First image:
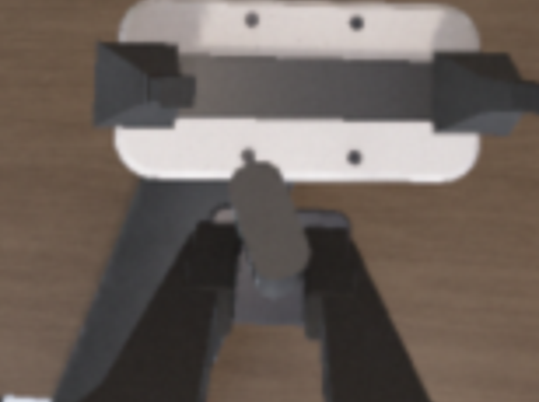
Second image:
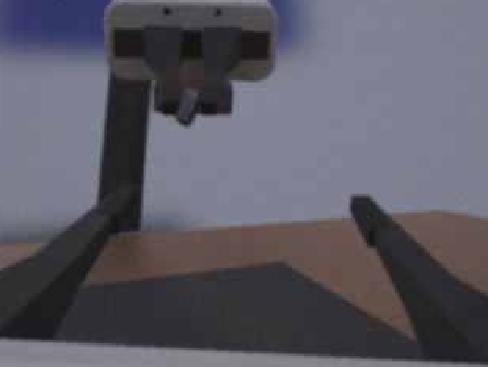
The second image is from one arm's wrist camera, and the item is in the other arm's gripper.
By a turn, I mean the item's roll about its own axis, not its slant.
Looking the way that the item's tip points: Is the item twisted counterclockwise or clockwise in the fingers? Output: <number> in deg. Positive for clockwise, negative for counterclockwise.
-23
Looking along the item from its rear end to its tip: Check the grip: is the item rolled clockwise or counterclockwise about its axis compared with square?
counterclockwise
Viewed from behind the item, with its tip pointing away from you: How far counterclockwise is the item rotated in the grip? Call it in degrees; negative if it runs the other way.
23
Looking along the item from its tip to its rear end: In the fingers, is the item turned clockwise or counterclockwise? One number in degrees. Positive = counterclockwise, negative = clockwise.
-23
